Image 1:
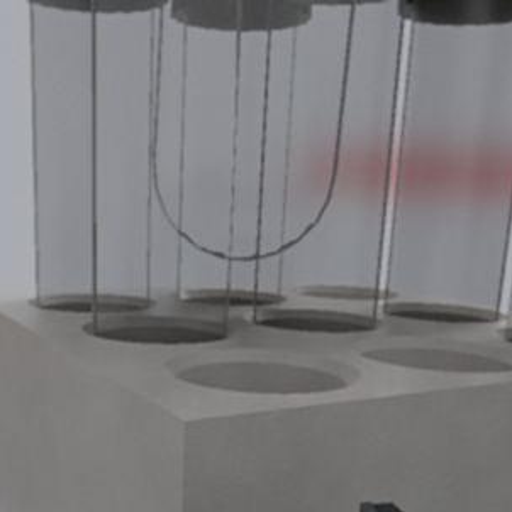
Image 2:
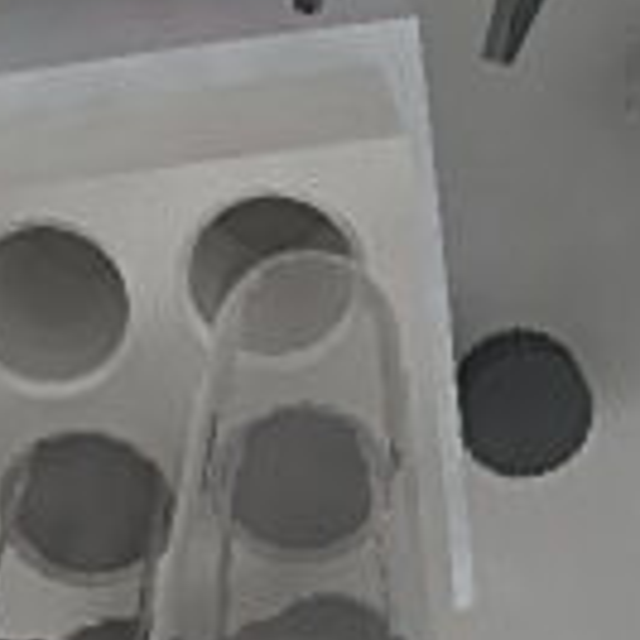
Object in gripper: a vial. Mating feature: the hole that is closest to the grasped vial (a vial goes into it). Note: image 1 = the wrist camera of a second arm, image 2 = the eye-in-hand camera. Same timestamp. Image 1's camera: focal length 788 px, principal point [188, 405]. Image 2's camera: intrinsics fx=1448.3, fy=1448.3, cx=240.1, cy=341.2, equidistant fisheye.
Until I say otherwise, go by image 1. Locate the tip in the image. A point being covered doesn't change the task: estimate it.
[236, 259]
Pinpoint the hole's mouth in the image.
[261, 368]
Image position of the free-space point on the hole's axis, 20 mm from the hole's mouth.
[268, 246]
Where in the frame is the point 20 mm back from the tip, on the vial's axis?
[247, 124]
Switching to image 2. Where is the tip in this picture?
[308, 314]
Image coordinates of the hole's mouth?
[271, 280]
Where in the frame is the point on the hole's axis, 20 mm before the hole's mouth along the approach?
[271, 322]
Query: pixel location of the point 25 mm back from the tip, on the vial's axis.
[305, 374]
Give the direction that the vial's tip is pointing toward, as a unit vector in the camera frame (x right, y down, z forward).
[0.06, -0.36, 0.93]
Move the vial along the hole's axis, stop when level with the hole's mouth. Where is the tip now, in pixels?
[305, 276]
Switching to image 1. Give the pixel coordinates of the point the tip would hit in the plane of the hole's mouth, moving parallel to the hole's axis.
[231, 371]
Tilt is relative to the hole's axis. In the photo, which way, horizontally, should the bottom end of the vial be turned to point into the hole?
Right
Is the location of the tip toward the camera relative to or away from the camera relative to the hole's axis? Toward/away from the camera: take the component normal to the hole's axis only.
Toward
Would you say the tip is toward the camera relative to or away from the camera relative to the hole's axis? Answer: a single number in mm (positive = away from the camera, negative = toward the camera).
-3.0
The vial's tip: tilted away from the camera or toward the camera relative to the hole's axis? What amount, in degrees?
Toward, 1°
